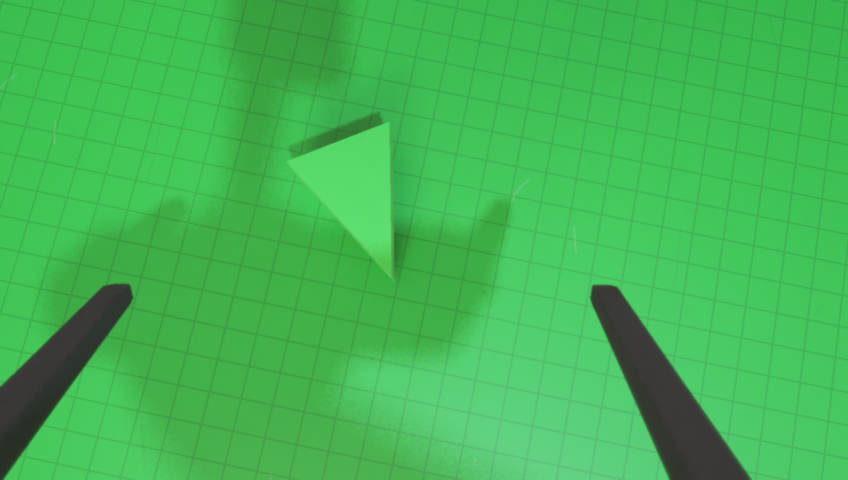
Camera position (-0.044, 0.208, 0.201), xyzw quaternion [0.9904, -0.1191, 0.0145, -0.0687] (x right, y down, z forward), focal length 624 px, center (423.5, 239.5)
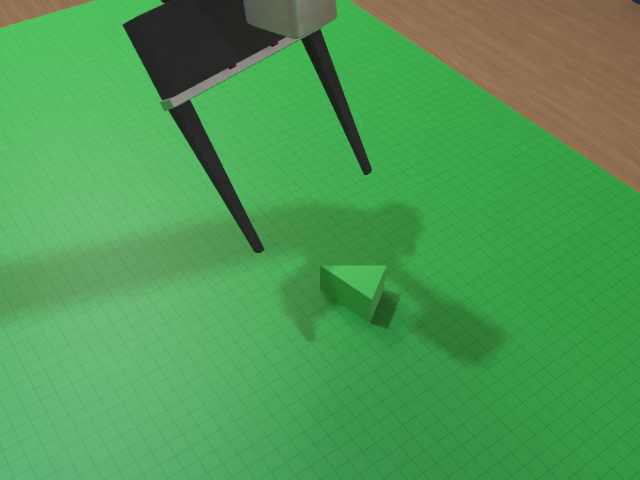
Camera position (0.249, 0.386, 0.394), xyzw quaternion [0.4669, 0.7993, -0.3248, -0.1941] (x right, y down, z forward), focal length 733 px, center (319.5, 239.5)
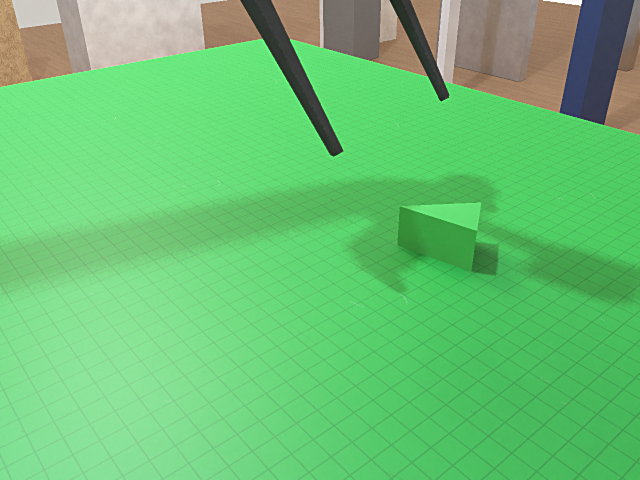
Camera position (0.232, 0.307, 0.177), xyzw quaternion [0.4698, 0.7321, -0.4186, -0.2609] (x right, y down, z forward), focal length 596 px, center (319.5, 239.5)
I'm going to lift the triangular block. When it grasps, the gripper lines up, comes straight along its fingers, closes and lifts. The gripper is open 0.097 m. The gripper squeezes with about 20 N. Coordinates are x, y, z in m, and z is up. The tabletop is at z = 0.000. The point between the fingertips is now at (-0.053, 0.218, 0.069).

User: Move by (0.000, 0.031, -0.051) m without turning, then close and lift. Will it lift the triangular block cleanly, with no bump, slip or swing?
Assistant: Yes

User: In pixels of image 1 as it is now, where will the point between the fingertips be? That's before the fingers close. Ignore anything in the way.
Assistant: (353, 200)

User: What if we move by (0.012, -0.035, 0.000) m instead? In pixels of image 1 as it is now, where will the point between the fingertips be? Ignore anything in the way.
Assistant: (458, 442)

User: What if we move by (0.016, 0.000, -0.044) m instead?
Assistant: (431, 286)
